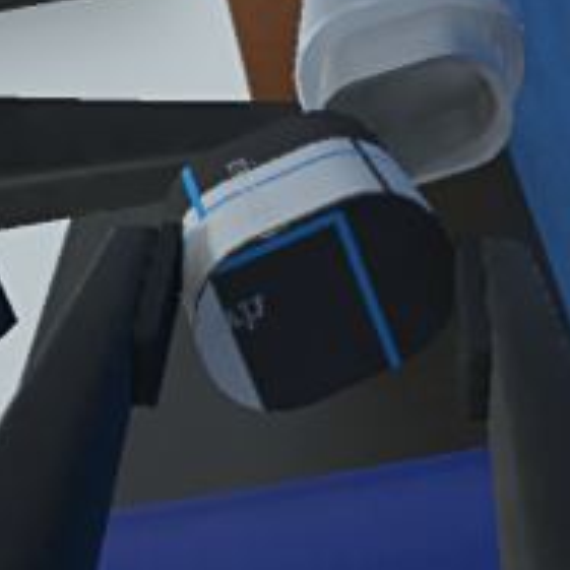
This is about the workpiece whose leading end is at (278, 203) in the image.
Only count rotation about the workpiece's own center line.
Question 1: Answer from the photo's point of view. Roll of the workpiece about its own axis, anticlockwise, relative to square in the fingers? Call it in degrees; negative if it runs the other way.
21.8
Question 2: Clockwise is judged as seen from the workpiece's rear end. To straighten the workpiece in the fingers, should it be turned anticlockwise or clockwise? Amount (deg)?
Clockwise, 21.8°
